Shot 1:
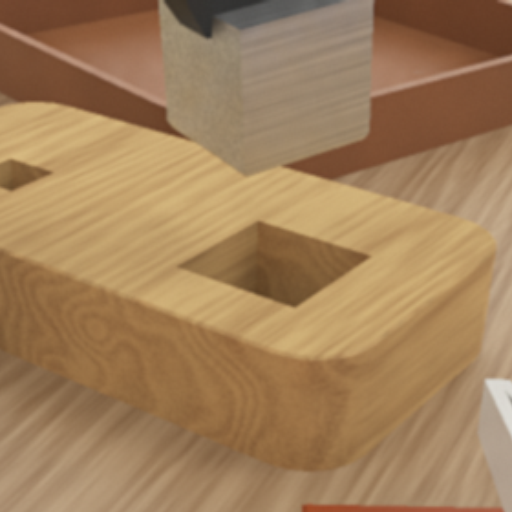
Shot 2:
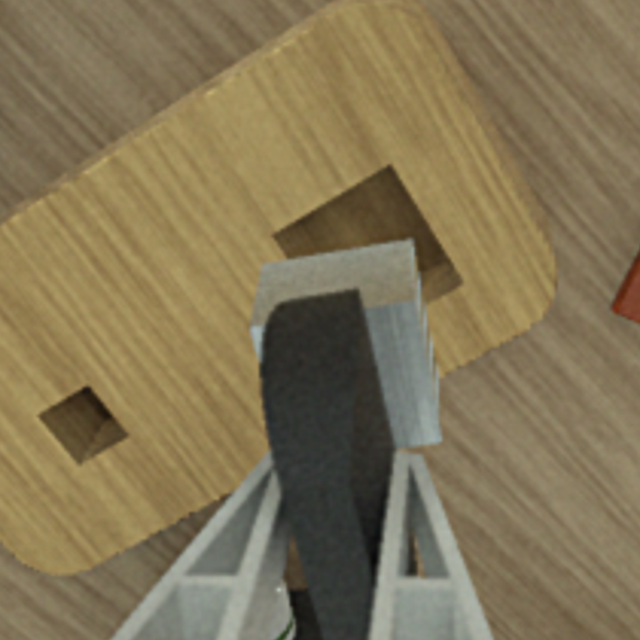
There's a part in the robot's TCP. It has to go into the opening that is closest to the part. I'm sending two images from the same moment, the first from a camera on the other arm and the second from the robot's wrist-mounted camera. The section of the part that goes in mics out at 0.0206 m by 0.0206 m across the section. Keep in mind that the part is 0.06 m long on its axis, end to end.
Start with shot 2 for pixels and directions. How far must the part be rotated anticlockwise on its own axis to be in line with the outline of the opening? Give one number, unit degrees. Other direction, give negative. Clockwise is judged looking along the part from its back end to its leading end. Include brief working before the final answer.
Across its leading end, its midline runs from (284, 328) to (421, 305)
Matched to the opening, that would run from (295, 349) to (412, 282)
So it's rolled about 21° clockwise
Answer: 21

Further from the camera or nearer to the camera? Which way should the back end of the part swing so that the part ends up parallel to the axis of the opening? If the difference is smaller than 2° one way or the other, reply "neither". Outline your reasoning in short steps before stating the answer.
If it were straight, the part would be seen about 21° from end-on
It's seen about 26° from end-on
Its back end leans 26 - 21 = 5° further from the camera, so its leading end points nearer to the camera
Answer: nearer

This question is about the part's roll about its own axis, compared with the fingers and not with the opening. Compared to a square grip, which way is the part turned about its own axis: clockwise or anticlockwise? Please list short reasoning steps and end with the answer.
Across its leading end, its midline runs from (284, 328) to (421, 305)
Square in the fingers, that would run from (282, 317) to (422, 316)
So it's rolled about 10° anticlockwise
Answer: anticlockwise

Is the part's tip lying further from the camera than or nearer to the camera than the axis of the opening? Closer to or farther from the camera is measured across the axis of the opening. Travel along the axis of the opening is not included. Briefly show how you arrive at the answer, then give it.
Shot 2: leading end at (352, 316), opening at (369, 259)
Shot 1: leading end at (267, 133), opening at (275, 261)
Let g be the gap along the axis, d the offset away from shot 2's camera, and s the offset to the right in shot 2
s ≈ -0.5 mm
In shot 2 it looks 8.2 mm out along the axis: 0.32 g + 0.95 d = 8.2
In shot 1 it looks 18.1 mm out along the axis: 0.9 g - 0.09 d - 0.43 s = 18.1
Solving: g = 20.1 mm, d = 1.9 mm
Answer: further

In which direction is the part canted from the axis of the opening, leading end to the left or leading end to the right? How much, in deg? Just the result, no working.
left, 4°

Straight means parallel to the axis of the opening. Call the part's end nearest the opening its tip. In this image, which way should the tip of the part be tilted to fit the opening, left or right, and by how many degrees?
Right, 4 degrees
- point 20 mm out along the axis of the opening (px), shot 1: (280, 133)
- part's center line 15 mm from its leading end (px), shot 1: (264, 29)
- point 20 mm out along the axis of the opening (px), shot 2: (358, 305)
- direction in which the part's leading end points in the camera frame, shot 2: [-0.06, -0.57, 0.82]
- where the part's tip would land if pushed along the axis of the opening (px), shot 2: (363, 270)
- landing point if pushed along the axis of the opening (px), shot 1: (262, 260)

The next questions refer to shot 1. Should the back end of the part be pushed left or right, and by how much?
Right, 3°
